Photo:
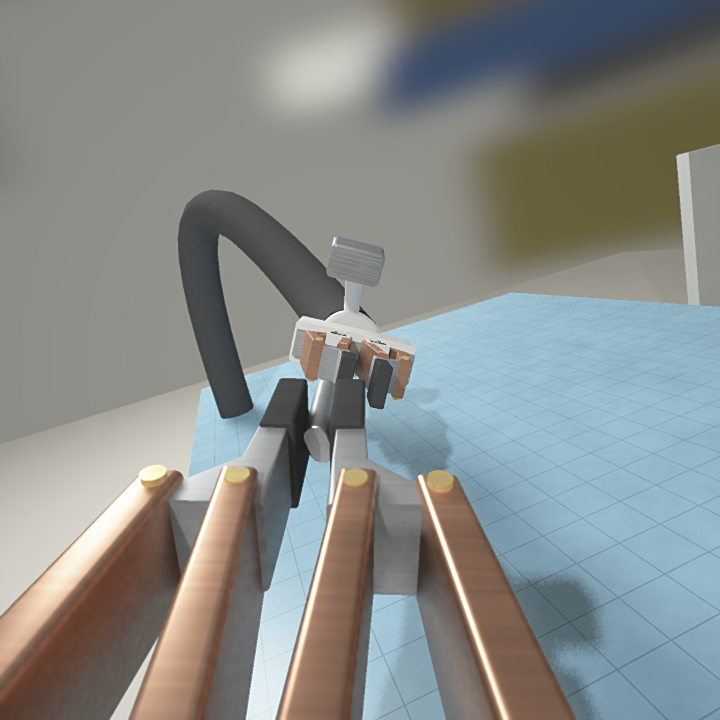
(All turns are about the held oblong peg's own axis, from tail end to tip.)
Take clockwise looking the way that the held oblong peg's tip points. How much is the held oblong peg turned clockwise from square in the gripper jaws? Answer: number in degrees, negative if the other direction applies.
-20
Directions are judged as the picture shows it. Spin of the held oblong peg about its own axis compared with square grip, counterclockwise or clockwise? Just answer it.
counterclockwise
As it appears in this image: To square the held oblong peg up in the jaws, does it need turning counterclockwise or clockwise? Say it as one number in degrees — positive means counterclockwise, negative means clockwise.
-20
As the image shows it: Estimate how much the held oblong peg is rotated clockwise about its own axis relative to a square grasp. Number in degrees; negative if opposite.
-20
